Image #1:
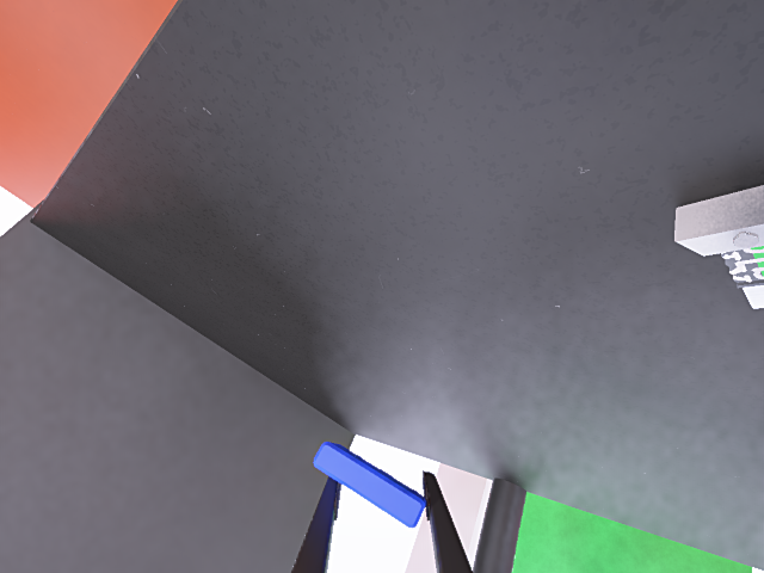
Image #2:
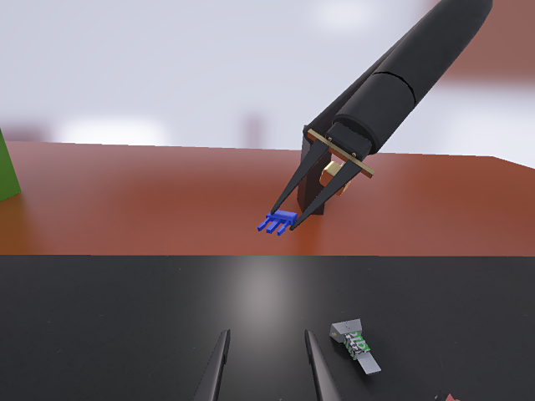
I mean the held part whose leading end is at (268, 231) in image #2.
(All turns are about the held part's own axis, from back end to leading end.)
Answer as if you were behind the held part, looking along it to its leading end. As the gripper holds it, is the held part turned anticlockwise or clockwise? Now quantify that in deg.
clockwise, 28.8°

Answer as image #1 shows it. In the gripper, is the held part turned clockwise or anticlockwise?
clockwise

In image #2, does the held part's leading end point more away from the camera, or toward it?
toward
